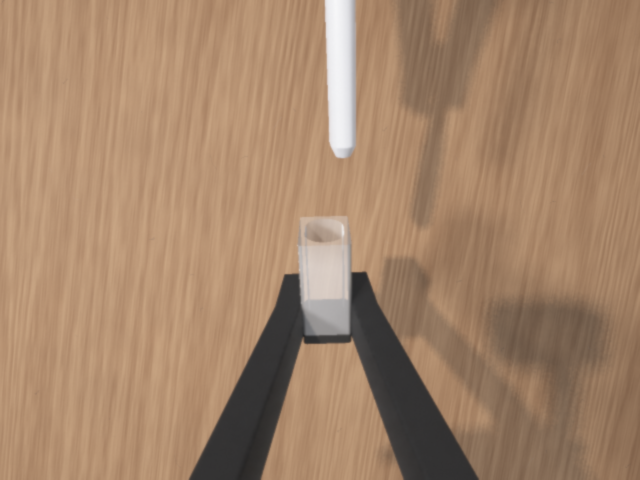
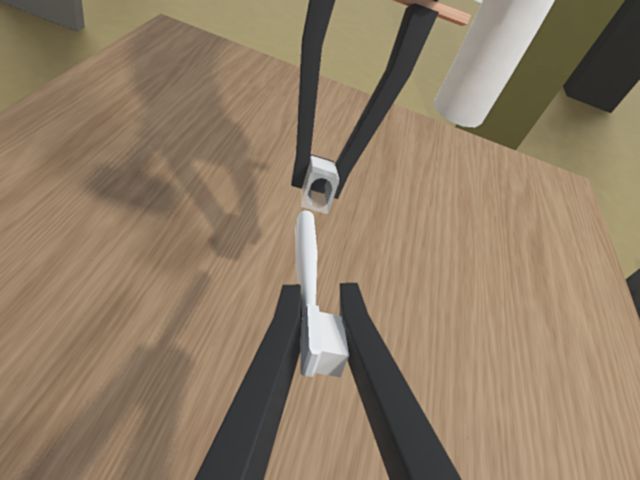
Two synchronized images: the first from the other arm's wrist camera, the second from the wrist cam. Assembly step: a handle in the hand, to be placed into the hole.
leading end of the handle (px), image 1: (342, 154)
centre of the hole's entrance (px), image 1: (324, 229)
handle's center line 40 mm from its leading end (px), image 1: (340, 22)
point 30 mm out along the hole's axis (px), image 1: (321, 143)
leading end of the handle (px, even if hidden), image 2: (304, 219)
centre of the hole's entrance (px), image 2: (319, 193)
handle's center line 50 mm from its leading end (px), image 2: (306, 263)
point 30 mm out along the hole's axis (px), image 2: (322, 211)
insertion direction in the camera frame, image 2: [-0.04, -0.43, 0.90]
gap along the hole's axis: 23 mm
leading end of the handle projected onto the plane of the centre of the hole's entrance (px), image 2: (303, 204)
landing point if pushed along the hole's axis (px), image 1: (343, 217)
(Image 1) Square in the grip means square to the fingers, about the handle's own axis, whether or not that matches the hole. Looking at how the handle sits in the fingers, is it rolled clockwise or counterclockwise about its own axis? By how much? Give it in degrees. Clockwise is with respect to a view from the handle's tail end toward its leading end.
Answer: clockwise, 17.0°
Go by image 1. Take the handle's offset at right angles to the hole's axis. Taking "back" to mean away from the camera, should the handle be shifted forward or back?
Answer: forward
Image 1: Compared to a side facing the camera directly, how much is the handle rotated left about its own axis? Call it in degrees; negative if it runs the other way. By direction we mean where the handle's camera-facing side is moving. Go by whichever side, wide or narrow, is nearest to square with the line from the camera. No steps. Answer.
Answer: -4.5
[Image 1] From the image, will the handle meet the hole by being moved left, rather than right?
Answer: Yes
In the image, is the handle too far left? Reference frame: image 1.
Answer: No
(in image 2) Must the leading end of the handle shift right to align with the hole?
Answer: yes
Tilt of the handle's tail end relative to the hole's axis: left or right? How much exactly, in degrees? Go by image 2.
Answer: right, 0.6°
